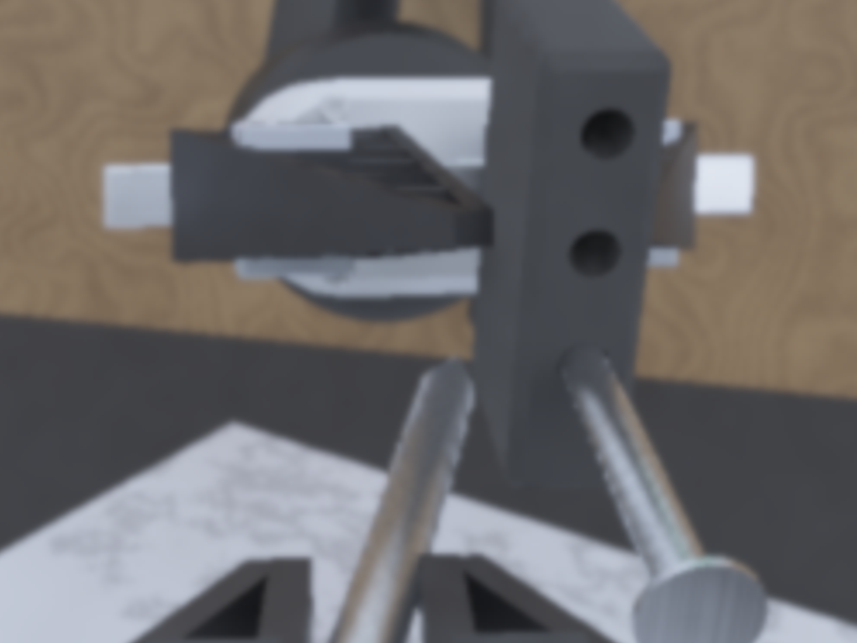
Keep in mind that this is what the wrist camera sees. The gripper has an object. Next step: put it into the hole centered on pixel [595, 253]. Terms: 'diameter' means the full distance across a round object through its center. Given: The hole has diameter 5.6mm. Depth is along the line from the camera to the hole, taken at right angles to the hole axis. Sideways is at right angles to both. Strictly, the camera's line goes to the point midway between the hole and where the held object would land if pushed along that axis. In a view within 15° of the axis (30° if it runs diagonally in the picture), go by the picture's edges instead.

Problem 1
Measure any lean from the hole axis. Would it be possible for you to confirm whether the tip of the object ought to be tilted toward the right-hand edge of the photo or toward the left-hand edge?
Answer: It ought to be tilted toward the left-hand edge.
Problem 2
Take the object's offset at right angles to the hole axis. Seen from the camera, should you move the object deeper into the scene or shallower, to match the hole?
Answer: Shallower
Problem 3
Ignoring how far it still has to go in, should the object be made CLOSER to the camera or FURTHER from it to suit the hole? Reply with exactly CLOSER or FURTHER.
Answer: CLOSER
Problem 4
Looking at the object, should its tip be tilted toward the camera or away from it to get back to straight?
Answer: toward
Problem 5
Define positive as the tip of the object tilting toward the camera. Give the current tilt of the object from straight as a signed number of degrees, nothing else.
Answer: -14
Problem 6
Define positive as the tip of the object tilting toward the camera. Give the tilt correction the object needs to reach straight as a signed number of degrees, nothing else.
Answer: 14
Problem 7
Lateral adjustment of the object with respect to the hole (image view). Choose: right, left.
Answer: Right
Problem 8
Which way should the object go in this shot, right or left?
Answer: It should go right.
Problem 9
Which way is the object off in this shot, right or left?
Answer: It's off to the left.
